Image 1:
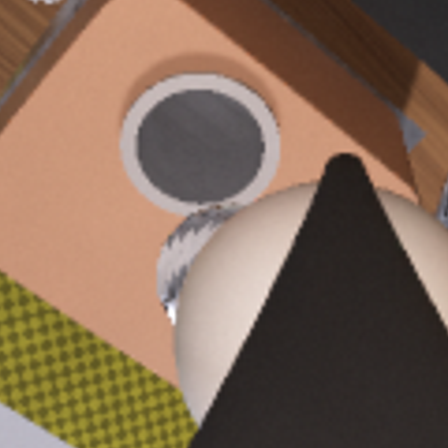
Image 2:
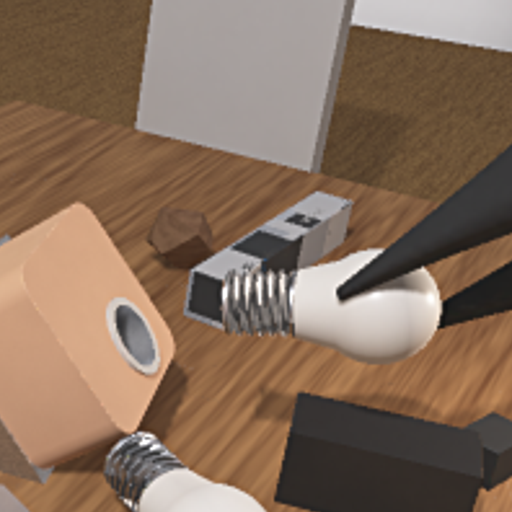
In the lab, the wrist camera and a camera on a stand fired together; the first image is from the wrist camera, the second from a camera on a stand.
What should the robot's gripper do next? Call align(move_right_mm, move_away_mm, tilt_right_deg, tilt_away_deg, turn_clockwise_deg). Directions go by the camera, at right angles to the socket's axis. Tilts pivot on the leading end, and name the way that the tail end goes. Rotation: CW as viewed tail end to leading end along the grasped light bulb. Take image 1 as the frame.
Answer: align(-6.8, -2.6, -16, 25, 0)
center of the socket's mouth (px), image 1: (200, 148)
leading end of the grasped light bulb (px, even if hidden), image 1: (223, 273)
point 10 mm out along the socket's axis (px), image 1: (197, 169)
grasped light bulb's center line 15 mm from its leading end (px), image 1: (248, 288)
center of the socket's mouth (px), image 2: (135, 335)
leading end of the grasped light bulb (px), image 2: (227, 302)
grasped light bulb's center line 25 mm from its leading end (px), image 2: (295, 304)
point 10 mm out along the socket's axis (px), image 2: (155, 325)
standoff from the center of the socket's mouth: 4.36 cm
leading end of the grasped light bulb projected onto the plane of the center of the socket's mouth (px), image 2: (133, 346)
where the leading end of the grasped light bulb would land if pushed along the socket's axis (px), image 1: (230, 162)

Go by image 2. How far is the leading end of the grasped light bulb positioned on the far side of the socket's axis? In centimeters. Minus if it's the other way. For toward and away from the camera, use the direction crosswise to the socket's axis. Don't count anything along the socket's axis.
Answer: -0.63

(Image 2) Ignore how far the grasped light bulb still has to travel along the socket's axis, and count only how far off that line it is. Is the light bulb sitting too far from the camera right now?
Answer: No
